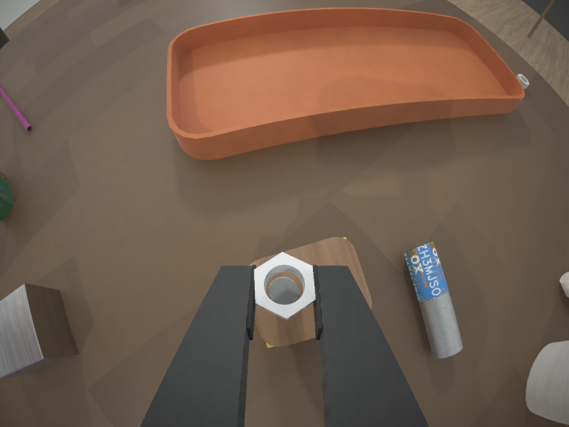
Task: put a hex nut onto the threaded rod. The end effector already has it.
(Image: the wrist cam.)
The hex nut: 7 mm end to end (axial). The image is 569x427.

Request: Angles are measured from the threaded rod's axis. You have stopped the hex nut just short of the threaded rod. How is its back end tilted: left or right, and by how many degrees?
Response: Right, 4.0°

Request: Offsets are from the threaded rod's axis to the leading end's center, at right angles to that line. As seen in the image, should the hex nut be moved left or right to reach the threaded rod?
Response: Left

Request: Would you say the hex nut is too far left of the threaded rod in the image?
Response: No

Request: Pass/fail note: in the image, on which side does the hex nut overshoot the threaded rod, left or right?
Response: Right

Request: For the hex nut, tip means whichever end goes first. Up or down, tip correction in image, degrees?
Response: Up 7.6°

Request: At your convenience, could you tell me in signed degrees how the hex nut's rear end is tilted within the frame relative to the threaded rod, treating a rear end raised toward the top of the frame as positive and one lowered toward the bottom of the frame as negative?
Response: +7.6°

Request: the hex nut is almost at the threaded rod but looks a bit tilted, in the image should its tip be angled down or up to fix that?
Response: its tip should be angled up.
